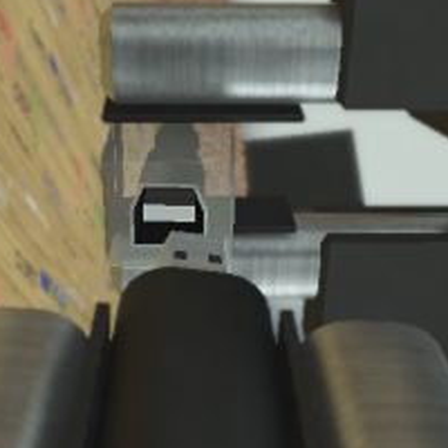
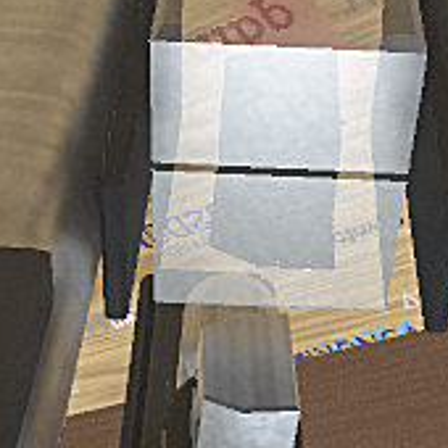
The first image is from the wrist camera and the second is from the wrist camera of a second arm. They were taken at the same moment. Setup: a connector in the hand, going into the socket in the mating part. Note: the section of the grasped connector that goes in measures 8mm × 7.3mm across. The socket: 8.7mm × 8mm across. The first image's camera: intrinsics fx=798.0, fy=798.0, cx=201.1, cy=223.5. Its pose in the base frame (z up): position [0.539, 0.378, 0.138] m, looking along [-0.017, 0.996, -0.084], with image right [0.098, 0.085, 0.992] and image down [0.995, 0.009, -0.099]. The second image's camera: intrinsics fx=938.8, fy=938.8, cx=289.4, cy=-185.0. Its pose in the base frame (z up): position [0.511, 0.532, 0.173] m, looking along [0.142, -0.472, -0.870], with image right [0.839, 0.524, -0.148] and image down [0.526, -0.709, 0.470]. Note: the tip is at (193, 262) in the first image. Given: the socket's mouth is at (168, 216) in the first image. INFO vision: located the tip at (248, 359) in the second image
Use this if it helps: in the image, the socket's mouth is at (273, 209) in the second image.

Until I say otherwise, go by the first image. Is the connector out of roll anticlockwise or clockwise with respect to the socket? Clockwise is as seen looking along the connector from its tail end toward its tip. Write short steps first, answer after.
Across its tip, its midline runs from (156, 258) to (229, 266)
Matched to the socket, that would run from (156, 262) to (229, 263)
So it's rolled about 7° clockwise
So: clockwise
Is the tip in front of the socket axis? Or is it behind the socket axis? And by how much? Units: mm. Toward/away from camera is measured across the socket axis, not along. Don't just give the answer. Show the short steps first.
The first image: tip at (193, 262), socket at (168, 216)
The second image: tip at (248, 359), socket at (273, 209)
Let g be the gap along the axis, d the offset away from the first image's camera, and s the offset to the right in the first image
s ≈ 3.3 mm
In the first image it looks 4.7 mm out along the axis: 0.47 g + 0.88 d - 0.03 s = 4.7
In the second image it looks 10.9 mm out along the axis: 0.63 g - 0.08 d + 0.77 s = 10.9
Solving: g = 13.1 mm, d = -1.5 mm
So: in front, 1.5 mm
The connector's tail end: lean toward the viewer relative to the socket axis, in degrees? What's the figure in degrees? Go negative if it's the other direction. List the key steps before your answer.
If it were straight, the connector would be seen about 31° from end-on
It's seen about 28° from end-on
Its tail end leans 31 - 28 = 3° toward the viewer, so its tip points away from the viewer
So: 3
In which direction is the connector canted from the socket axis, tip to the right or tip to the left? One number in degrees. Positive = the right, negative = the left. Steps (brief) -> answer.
Tip at (193, 262)
20 mm back along its center line: (192, 369)
If it were straight, that would be at (187, 380)
The difference has a component of 4.1 px to the right
At about 11.5 px/mm, that's 4.1 / 11.5 = 0.4 mm
Its tail end leans asin(0.4 / 20) = 1° that way, so its tip points to the left
So: -1
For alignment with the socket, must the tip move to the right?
no
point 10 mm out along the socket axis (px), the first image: (164, 257)
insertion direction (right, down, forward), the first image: [0.02, -0.47, 0.88]
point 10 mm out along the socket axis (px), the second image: (267, 294)
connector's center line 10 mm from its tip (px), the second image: (237, 434)
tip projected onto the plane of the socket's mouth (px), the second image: (255, 248)
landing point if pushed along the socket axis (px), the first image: (195, 208)
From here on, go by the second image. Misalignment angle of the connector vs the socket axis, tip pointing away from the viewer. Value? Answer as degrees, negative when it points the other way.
1
